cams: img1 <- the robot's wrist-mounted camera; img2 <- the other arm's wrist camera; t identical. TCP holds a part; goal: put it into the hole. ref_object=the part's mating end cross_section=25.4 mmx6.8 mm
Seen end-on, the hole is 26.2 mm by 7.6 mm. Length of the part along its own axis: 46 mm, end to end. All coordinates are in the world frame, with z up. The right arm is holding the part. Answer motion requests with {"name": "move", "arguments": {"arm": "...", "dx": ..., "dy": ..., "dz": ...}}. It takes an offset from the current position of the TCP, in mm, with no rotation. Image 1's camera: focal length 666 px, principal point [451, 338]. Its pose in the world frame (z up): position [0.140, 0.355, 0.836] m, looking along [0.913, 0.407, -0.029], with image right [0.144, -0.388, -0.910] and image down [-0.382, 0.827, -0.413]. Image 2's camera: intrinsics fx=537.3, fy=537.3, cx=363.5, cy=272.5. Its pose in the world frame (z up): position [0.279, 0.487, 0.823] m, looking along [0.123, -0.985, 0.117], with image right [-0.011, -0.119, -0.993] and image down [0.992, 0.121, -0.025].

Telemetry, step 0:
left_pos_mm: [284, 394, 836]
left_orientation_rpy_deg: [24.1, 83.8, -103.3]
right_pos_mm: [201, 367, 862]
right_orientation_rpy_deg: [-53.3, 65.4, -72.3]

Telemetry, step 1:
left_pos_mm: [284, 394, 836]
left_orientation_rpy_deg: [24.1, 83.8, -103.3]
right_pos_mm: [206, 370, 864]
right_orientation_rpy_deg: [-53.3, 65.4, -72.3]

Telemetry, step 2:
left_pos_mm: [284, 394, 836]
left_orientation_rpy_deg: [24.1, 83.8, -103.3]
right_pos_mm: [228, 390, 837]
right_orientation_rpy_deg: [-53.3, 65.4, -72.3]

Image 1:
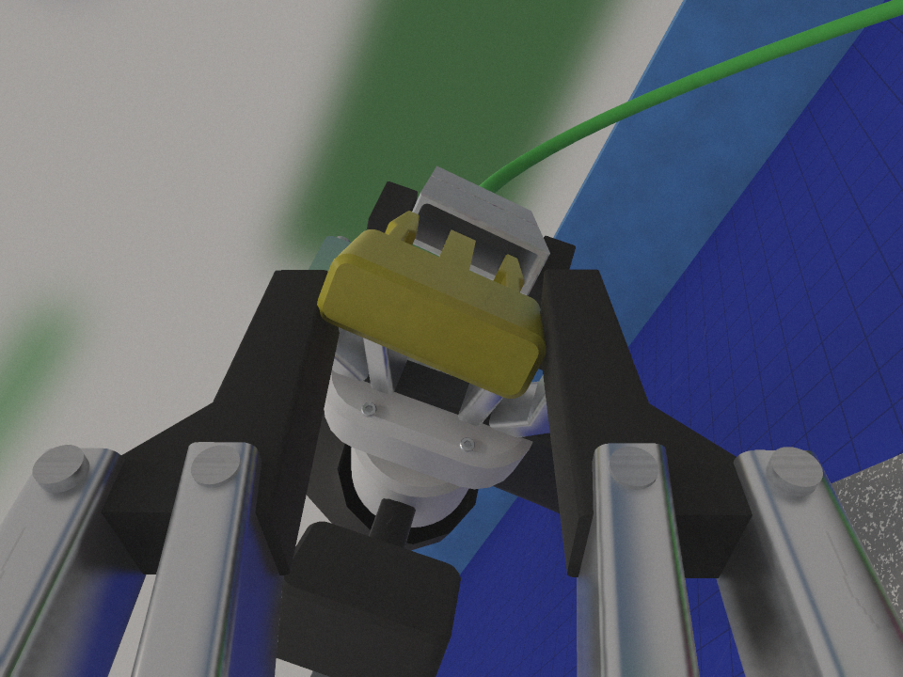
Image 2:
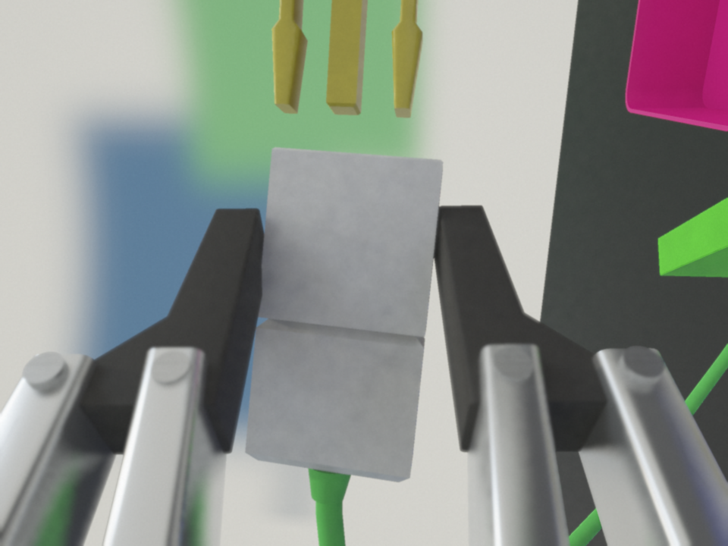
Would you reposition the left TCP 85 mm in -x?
{"name": "move", "arguments": {"arm": "left", "dx": -85, "dy": 0, "dz": 0}}

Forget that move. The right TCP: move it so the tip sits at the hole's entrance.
{"name": "move", "arguments": {"arm": "right", "dx": 8, "dy": 0, "dz": -3}}

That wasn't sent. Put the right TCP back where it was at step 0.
{"name": "move", "arguments": {"arm": "right", "dx": -27, "dy": -23, "dz": 25}}
